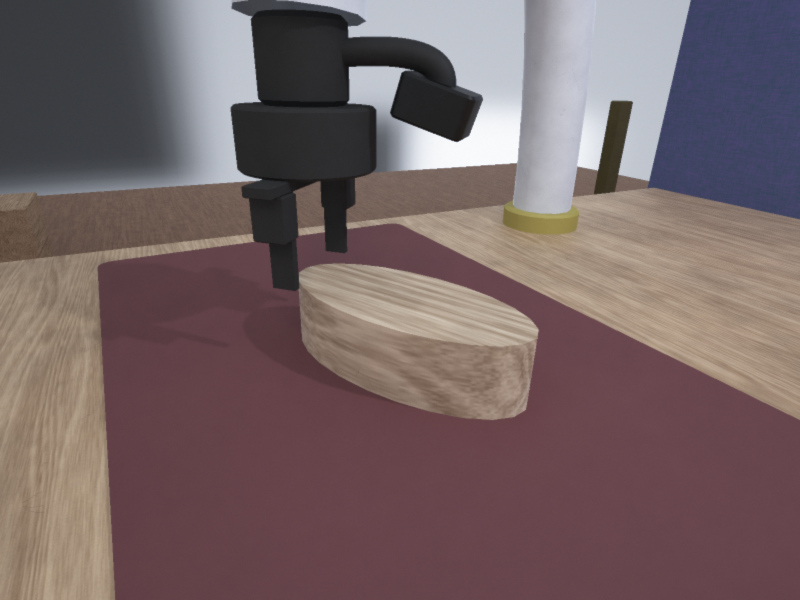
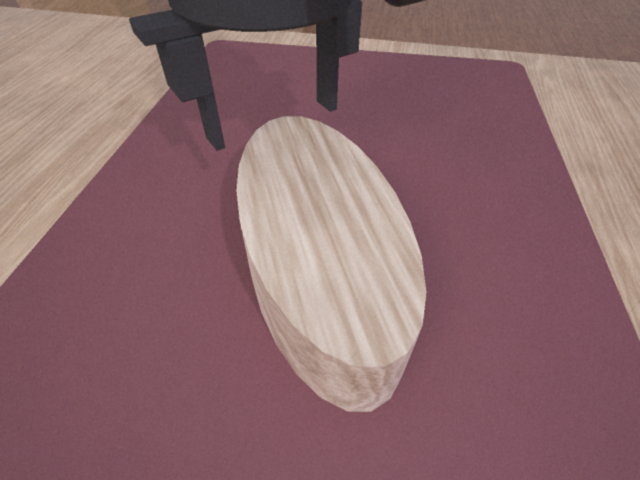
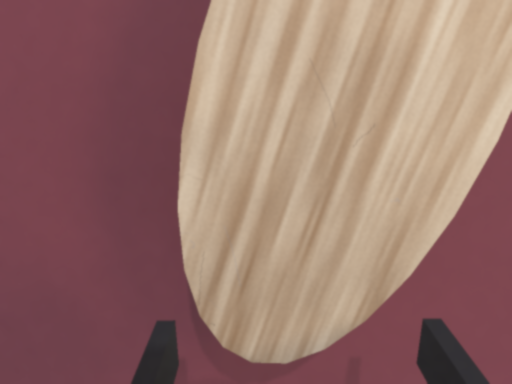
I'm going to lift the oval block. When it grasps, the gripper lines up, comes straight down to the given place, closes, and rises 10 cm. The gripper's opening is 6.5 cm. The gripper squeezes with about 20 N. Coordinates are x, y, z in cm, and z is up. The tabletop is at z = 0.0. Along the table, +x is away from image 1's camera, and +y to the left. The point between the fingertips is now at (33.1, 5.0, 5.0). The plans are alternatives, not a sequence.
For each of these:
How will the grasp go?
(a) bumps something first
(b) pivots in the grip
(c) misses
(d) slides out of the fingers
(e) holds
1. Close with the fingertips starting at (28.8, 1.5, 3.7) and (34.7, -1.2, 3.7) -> a
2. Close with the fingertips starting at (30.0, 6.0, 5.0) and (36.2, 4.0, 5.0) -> c
